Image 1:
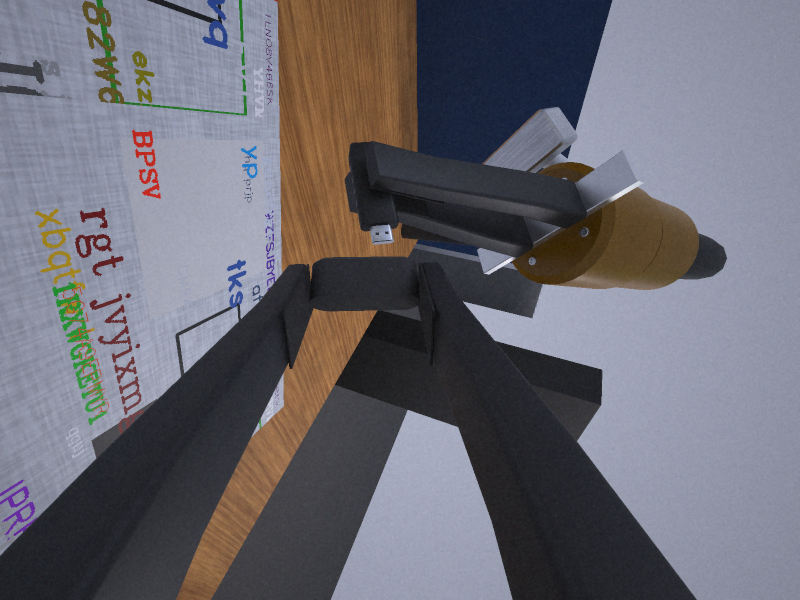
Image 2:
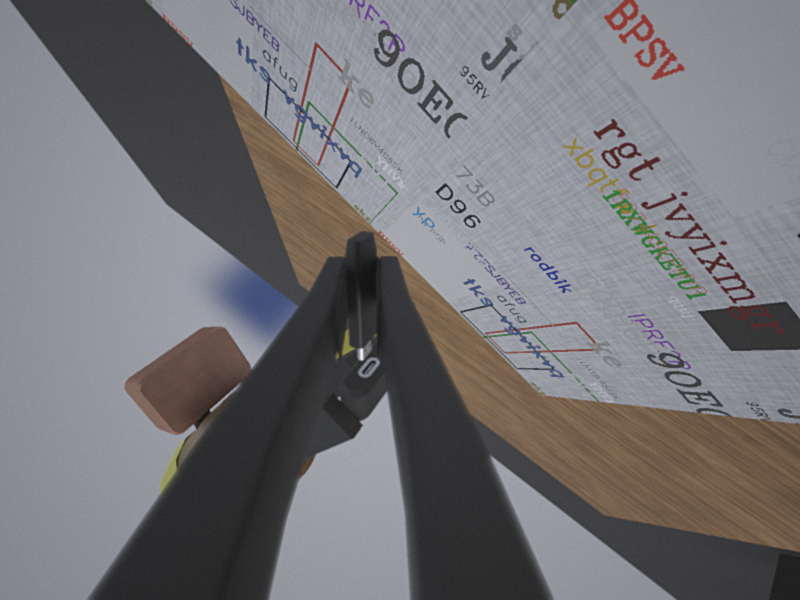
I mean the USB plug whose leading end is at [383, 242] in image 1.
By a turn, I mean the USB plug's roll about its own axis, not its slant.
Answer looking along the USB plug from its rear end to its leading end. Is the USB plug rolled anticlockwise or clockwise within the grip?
clockwise
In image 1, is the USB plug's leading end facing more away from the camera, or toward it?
toward
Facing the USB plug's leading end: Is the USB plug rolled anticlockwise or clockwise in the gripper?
anticlockwise
